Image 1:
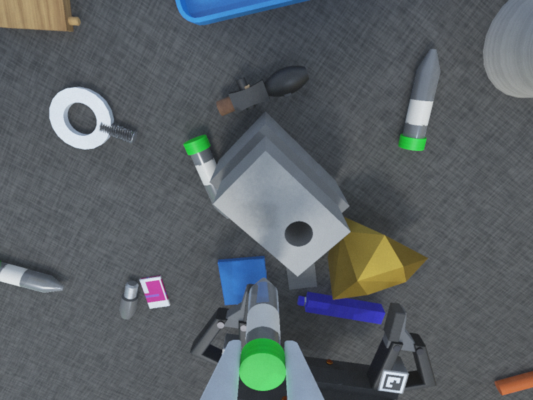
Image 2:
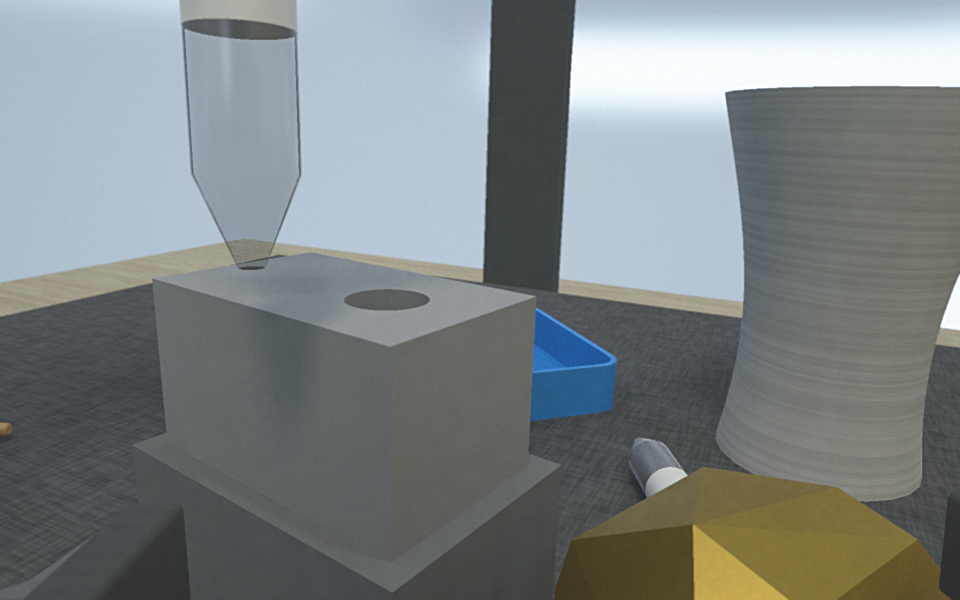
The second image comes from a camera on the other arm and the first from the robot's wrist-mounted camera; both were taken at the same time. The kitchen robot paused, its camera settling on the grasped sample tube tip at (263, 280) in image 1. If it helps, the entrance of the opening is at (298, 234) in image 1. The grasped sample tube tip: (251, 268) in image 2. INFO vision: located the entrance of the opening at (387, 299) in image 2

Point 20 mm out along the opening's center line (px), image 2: (386, 188)
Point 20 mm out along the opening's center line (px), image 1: (302, 252)
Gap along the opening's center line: 1.1 cm
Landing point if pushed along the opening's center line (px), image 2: (255, 339)

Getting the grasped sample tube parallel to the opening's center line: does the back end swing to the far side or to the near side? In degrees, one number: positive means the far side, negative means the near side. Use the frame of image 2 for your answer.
-3

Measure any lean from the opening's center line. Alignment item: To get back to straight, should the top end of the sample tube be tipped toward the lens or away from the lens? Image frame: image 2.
The top end should be tipped 3° toward the lens.
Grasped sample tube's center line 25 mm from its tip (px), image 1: (263, 308)
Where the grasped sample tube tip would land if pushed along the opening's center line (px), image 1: (263, 269)
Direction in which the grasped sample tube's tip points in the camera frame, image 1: [0.01, -0.32, 0.95]
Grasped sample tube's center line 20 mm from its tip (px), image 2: (245, 123)

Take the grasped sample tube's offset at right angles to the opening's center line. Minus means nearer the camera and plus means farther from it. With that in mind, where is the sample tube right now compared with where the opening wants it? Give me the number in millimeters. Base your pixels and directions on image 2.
-21 mm

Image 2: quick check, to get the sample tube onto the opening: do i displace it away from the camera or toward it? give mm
away from the camera, 21 mm

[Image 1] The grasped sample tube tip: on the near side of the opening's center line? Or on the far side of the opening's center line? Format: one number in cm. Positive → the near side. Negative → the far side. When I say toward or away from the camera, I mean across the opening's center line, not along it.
-2.1

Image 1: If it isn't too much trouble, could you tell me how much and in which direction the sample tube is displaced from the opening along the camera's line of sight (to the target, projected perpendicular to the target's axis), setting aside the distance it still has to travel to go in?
21 mm away from the camera
